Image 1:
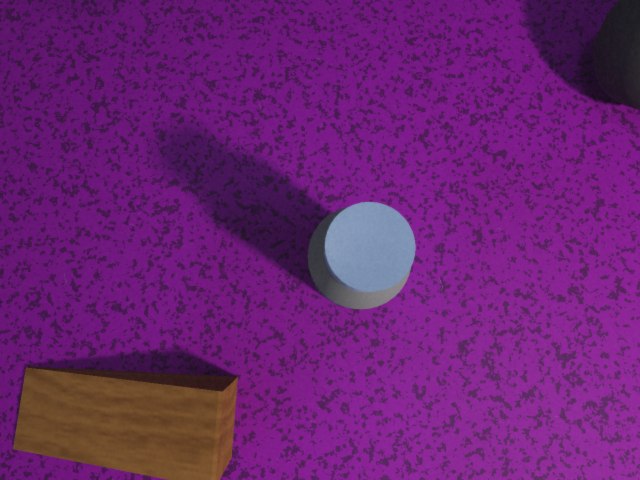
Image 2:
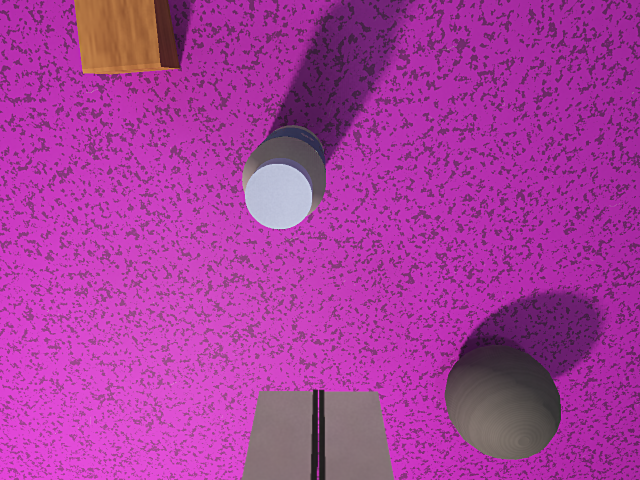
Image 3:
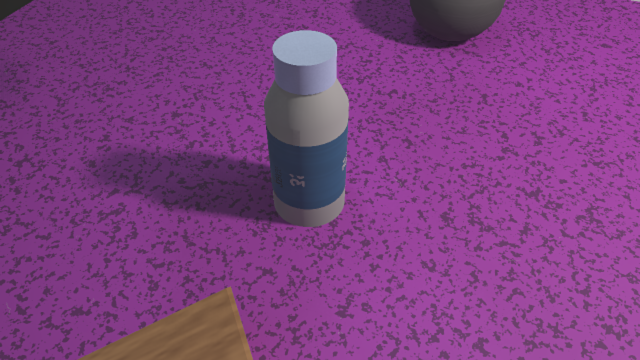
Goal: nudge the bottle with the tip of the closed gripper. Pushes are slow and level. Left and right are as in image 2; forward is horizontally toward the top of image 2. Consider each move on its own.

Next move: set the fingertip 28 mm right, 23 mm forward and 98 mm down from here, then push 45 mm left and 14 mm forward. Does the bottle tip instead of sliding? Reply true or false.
true

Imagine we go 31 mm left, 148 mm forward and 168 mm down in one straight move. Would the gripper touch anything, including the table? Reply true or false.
false
